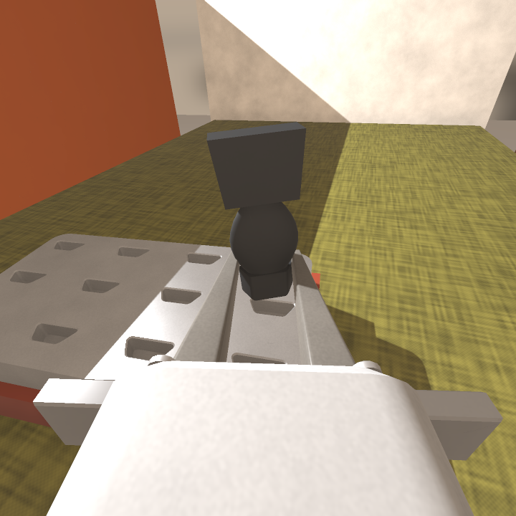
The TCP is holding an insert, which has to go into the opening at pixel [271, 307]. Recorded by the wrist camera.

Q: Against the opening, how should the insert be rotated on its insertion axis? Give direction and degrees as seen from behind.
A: Clockwise 19.7°
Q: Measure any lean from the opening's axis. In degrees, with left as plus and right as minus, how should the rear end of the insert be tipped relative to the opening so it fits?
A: -2.9°
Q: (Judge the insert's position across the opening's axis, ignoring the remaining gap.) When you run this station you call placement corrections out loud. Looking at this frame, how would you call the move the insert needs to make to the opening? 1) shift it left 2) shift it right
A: 2
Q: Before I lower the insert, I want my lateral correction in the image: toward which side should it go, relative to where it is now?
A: The right.
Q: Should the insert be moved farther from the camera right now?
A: Yes
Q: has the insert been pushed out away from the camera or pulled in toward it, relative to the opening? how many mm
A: pulled in toward the camera, 18.1 mm
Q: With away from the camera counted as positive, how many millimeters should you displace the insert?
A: 18.1 mm
